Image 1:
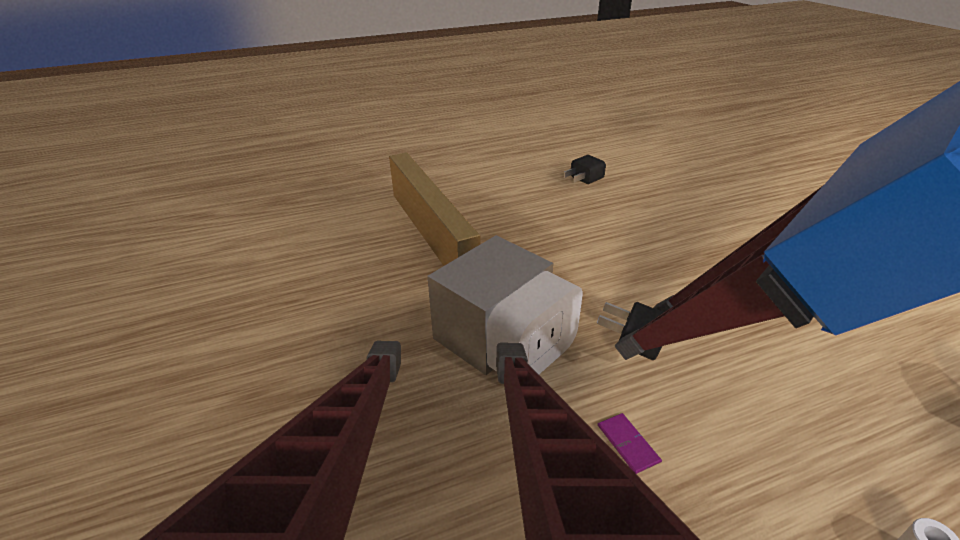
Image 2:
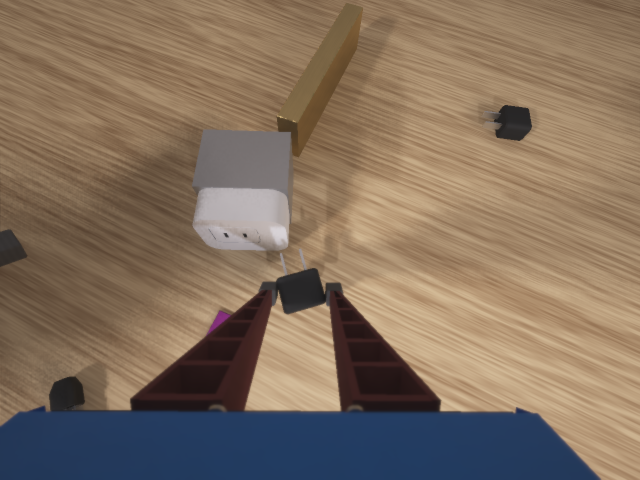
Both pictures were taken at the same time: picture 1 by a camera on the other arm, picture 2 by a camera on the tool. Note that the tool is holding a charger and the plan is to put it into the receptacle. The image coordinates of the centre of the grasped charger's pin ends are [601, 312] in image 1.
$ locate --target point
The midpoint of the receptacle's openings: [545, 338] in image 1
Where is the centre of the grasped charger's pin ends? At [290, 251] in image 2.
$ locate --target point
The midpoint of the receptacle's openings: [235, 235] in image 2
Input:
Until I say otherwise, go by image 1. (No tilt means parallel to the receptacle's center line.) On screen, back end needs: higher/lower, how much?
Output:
Lower, 6°
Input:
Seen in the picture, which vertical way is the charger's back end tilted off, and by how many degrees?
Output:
Up, 6°
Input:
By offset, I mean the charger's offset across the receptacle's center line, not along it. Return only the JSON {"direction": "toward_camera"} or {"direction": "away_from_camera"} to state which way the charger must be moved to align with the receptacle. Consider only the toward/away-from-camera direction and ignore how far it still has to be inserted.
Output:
{"direction": "toward_camera"}
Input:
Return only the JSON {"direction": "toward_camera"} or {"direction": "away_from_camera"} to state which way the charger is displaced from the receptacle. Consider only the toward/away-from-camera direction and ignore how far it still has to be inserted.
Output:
{"direction": "away_from_camera"}
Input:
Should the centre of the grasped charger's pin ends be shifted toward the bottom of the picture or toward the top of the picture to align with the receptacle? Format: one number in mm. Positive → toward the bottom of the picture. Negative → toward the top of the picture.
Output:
28.7
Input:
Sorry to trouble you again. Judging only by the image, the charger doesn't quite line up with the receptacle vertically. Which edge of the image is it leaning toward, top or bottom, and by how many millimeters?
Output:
Top, 28.7 mm
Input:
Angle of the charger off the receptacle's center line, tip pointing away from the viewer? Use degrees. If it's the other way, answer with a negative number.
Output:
-18
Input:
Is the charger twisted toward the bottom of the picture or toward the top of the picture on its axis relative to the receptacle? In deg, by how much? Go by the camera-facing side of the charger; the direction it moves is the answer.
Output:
0°
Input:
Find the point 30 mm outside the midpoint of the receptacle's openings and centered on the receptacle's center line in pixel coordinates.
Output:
[590, 364]
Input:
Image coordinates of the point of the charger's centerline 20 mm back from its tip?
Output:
[633, 326]
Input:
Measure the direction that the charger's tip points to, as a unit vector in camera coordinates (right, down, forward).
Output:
[-0.89, -0.37, 0.27]
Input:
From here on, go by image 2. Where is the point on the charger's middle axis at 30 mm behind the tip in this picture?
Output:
[302, 296]
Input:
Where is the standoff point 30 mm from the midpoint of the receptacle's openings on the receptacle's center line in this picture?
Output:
[230, 278]
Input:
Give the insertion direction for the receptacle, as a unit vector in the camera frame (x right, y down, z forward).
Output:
[0.01, -0.92, 0.40]
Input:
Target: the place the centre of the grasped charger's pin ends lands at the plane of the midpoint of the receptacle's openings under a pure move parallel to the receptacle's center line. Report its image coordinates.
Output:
[291, 235]
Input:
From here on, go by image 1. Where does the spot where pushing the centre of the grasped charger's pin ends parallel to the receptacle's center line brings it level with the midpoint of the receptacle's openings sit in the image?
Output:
[583, 303]
